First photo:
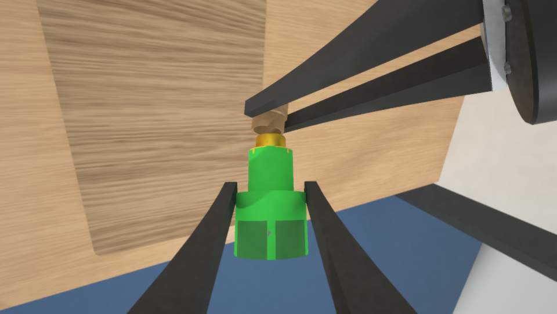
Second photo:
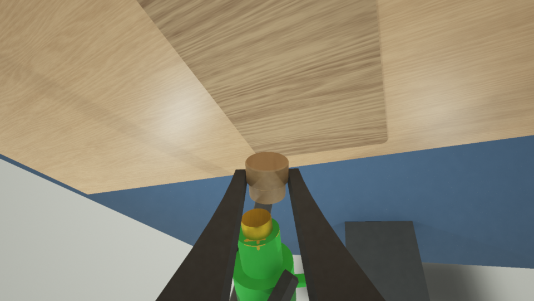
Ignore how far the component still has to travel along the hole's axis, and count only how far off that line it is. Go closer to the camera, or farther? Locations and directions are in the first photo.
Farther.

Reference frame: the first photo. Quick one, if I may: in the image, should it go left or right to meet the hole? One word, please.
left

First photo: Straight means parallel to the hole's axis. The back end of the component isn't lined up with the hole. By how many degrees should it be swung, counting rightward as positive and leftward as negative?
-6°

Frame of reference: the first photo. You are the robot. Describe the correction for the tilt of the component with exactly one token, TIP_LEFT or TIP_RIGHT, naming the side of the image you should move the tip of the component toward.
TIP_RIGHT
